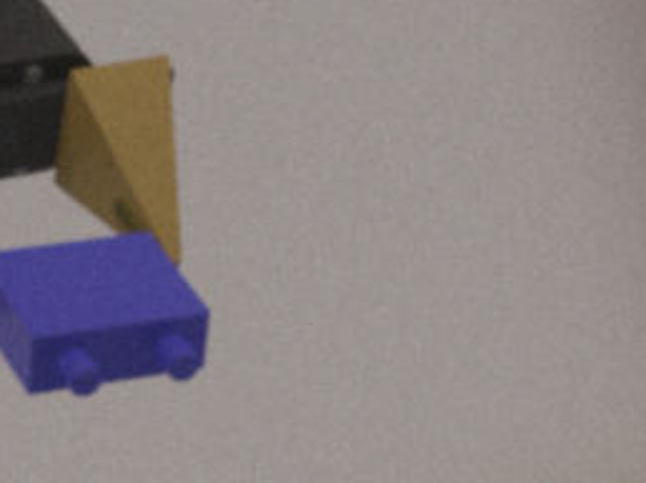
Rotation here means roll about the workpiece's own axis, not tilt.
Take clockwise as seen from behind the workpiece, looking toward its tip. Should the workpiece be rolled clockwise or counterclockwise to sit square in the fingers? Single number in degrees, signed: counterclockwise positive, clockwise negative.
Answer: -1
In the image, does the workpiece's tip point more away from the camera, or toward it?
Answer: Toward
